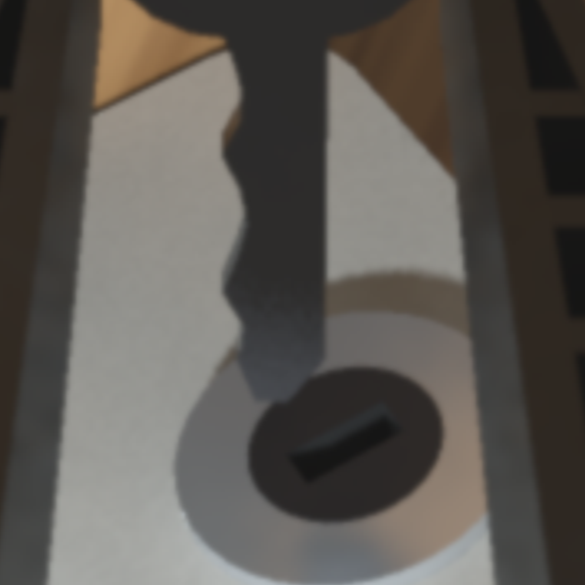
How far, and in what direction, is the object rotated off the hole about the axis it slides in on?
26 degrees clockwise
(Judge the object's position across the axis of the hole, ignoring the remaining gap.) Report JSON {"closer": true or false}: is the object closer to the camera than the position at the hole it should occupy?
{"closer": true}
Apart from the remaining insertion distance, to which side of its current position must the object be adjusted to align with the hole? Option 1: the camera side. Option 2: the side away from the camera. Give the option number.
2
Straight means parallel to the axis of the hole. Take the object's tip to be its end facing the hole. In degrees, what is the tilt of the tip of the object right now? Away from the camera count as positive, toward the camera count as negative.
-8°
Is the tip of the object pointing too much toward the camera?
Yes
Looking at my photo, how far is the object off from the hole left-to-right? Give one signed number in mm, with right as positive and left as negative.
-3.3 mm
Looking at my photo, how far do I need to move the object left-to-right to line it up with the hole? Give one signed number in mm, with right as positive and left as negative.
+3.3 mm
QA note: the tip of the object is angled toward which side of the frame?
Left
